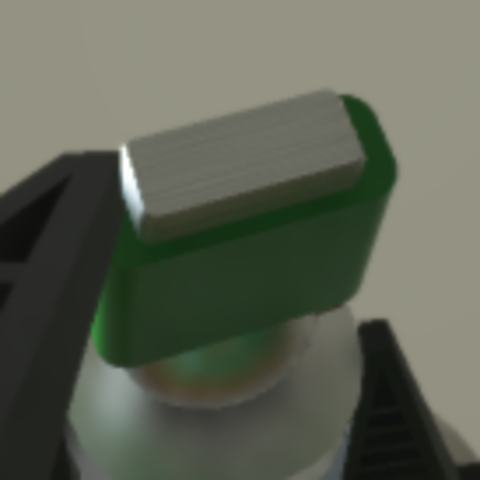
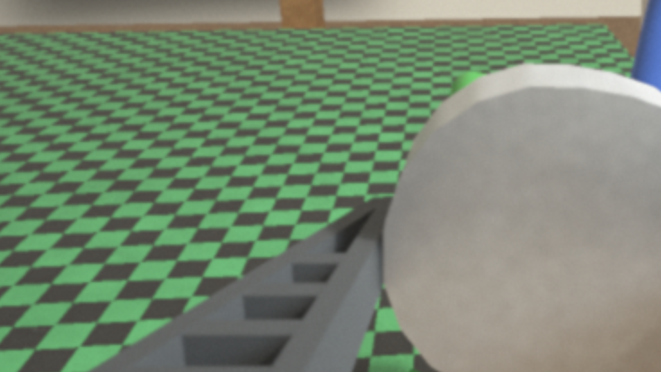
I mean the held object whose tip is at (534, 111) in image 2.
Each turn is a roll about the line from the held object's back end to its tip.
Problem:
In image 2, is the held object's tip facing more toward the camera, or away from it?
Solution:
Away
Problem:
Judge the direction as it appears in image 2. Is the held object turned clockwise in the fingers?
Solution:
Yes
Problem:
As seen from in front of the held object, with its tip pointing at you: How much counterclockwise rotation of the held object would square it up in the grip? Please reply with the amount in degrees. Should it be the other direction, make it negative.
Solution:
-11
